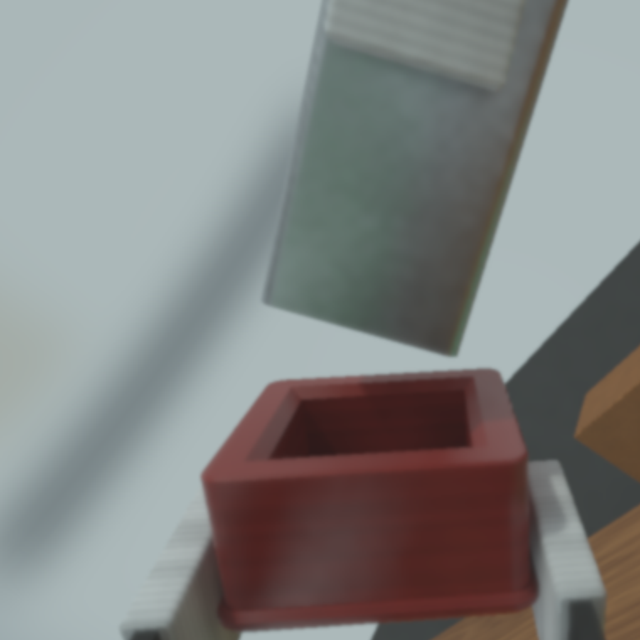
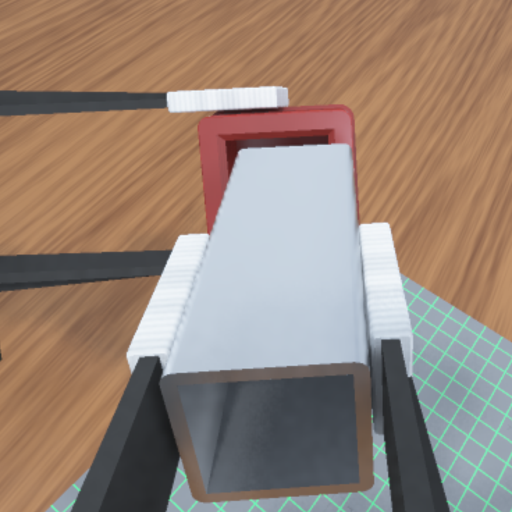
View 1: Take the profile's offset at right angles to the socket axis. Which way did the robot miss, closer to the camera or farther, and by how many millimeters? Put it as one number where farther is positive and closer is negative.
+6.7 mm
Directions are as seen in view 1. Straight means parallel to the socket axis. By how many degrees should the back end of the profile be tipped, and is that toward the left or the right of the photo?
19°, toward the left.
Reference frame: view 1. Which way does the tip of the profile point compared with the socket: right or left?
Left
